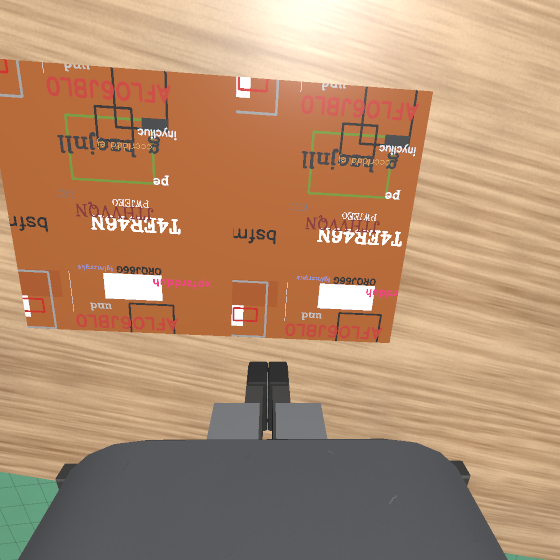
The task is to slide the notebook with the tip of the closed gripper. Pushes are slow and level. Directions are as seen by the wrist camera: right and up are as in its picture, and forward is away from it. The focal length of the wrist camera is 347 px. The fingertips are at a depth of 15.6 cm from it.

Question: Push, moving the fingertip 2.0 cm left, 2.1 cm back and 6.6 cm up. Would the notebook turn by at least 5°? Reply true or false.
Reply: false

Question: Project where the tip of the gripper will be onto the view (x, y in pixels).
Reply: [214, 231]
